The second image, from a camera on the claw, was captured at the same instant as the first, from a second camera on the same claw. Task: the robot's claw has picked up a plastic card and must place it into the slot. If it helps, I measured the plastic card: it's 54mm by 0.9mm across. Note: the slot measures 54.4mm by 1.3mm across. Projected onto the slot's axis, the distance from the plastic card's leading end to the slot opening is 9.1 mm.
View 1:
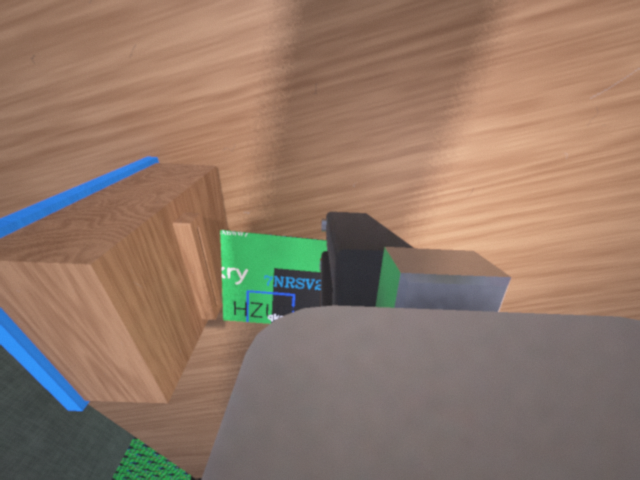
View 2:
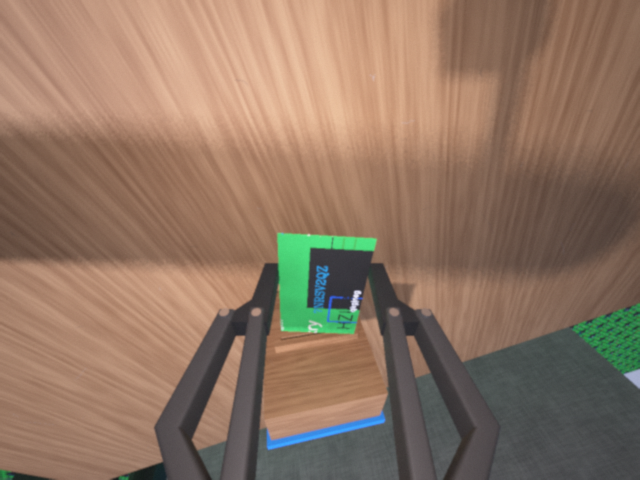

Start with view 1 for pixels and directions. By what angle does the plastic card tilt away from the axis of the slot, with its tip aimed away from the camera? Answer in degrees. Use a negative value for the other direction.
-3.1

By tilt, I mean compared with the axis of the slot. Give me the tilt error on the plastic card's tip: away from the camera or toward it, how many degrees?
Toward the camera, 3.1°

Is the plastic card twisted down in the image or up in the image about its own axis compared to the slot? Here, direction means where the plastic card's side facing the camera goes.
Up

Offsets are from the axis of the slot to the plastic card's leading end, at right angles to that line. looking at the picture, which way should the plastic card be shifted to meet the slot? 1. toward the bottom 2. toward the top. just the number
2

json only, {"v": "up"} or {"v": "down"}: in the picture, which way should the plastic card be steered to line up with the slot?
{"v": "up"}

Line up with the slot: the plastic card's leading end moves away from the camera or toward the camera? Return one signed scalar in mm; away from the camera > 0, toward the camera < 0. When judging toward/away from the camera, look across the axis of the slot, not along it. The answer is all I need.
4.1

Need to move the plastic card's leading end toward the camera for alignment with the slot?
No

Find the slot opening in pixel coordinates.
[208, 271]

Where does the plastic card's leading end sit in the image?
[222, 278]

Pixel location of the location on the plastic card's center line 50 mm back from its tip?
[316, 286]

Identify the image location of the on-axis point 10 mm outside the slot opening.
[227, 272]

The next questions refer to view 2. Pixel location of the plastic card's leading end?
[317, 332]

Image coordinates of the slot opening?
[316, 332]

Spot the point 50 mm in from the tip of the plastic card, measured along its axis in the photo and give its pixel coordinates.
[322, 283]

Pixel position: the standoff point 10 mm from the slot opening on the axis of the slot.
[316, 325]

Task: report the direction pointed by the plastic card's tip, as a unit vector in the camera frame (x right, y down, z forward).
[-0.07, 0.82, 0.57]

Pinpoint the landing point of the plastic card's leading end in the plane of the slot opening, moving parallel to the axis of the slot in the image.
[317, 339]

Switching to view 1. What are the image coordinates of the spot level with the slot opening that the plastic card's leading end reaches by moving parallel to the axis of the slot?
[204, 277]

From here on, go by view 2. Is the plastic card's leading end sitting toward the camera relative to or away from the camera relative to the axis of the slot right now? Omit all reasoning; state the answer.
Toward

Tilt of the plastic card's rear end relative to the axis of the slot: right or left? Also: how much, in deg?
Right, 3.9°
